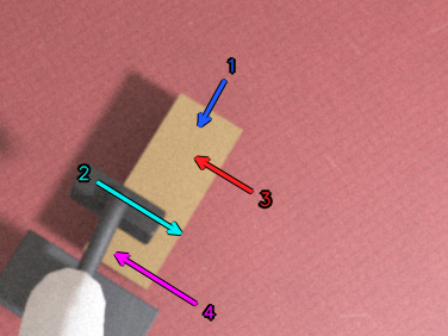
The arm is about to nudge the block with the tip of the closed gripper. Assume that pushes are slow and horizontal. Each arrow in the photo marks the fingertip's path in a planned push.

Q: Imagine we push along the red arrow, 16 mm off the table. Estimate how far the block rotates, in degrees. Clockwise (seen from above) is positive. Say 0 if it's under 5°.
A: -17
